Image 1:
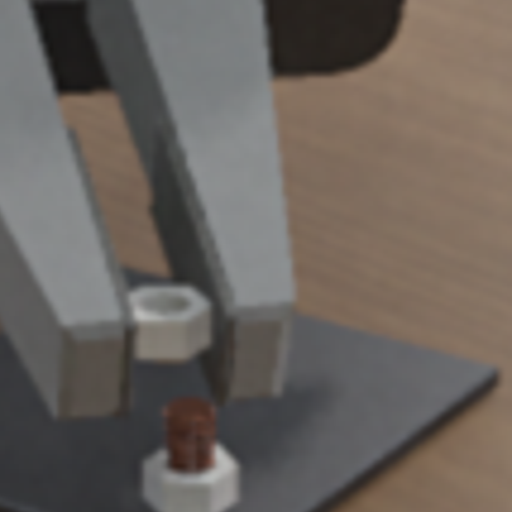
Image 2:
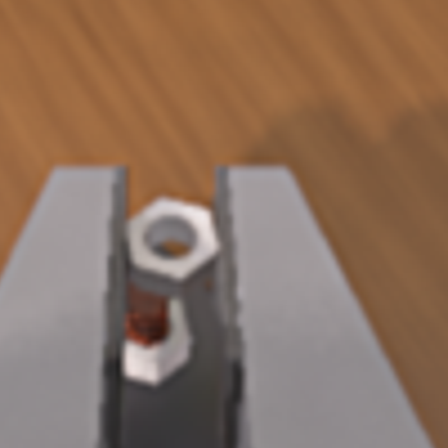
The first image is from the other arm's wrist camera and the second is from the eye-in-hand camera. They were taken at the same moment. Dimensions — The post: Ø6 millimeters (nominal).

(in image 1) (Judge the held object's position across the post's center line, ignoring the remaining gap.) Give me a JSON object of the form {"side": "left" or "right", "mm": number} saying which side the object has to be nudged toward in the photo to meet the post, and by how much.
{"side": "right", "mm": 3.0}

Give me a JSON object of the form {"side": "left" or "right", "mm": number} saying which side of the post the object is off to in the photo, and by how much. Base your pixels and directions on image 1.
{"side": "left", "mm": 3.0}
